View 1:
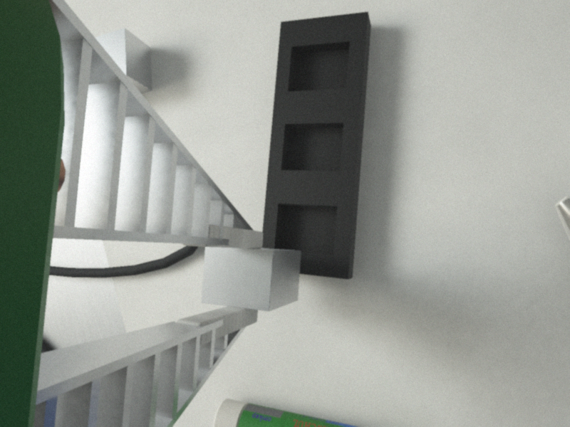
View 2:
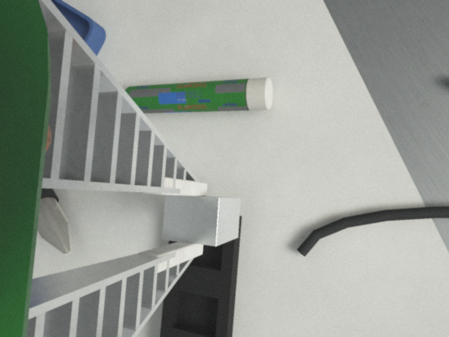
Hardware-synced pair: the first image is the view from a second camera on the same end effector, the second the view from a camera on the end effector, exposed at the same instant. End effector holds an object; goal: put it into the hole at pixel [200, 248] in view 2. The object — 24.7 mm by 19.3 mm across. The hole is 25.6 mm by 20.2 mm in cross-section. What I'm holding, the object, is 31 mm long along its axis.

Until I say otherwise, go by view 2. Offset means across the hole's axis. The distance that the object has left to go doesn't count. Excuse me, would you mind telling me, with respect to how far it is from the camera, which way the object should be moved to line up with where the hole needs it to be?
Farther from the camera
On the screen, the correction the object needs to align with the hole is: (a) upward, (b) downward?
(b) downward
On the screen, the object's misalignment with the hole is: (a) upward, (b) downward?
(a) upward
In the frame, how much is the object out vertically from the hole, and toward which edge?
14.1 mm, toward the top edge
